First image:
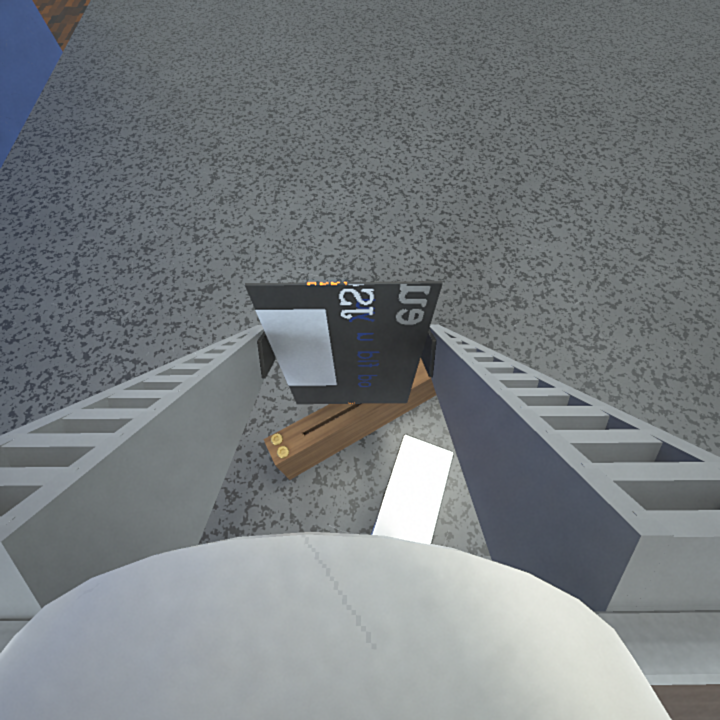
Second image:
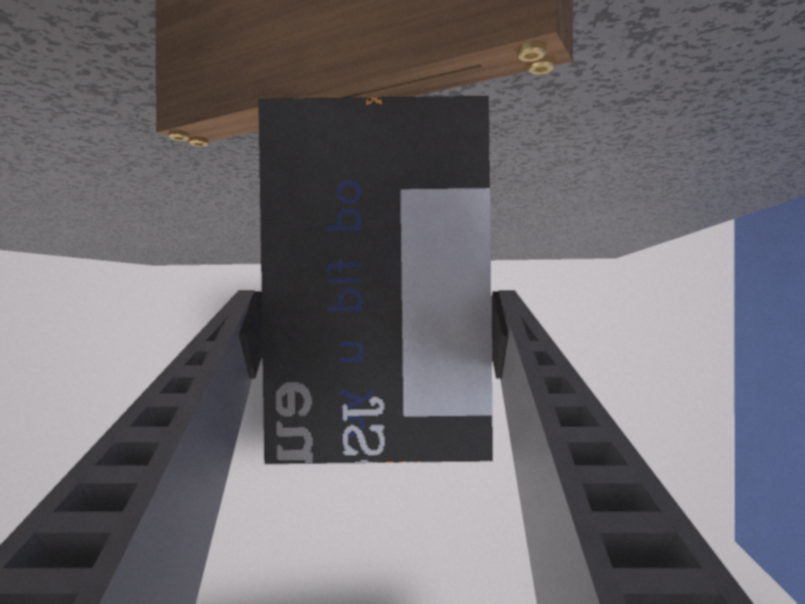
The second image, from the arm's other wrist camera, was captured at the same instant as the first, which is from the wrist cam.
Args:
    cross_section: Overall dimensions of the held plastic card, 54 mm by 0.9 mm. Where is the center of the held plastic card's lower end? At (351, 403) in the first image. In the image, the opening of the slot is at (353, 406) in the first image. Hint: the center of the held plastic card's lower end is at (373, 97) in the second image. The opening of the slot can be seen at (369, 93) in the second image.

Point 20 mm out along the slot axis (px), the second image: (370, 179)
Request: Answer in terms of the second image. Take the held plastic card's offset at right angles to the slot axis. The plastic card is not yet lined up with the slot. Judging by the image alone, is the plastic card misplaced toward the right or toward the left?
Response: Toward the right
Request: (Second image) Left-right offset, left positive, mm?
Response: -0.9 mm
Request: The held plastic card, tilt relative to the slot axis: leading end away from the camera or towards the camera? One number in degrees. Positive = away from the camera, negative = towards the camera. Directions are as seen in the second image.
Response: 0
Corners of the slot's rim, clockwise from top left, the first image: (303, 431), (398, 379), (400, 382), (305, 434)
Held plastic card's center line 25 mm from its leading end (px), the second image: (375, 204)
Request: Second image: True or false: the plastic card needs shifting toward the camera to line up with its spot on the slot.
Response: True
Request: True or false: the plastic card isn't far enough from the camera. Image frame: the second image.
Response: False
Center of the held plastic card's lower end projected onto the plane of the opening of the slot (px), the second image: (373, 95)
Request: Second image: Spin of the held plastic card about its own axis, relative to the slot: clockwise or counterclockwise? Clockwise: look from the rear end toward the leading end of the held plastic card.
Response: Clockwise
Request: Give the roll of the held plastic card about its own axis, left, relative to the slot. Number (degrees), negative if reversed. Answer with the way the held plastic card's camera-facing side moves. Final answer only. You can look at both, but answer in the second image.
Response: -30
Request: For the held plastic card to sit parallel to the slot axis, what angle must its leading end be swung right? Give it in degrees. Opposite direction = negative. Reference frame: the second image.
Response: 1
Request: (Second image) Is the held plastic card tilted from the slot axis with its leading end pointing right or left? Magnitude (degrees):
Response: 1 degree left
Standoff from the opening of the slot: 0.4 mm
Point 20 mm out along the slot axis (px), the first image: (353, 389)
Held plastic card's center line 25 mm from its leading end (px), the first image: (350, 380)
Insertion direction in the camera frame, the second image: [0.00, -1.00, 0.00]
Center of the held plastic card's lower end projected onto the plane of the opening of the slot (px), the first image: (352, 403)
